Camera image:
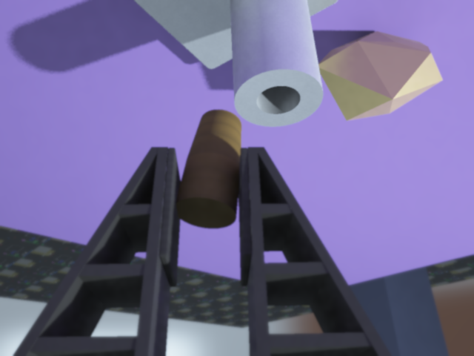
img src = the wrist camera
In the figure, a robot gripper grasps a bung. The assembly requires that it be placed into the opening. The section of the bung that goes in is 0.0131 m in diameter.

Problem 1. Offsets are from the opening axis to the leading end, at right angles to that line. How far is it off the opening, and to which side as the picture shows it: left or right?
16 mm to the left
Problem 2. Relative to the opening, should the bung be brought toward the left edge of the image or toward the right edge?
It should be brought toward the right edge.
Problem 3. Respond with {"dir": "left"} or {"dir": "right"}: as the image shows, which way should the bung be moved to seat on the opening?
{"dir": "right"}
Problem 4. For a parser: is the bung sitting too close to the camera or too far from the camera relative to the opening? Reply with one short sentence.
It is too close to the camera.
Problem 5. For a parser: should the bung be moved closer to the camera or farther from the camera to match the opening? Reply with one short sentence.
It should be moved farther from the camera.
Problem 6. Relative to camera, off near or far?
Near
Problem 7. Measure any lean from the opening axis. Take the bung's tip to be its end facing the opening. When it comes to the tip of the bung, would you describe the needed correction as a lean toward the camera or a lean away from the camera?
Toward
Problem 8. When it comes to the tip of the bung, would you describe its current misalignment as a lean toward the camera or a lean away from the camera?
Away
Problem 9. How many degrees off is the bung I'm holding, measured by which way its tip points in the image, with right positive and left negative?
8°
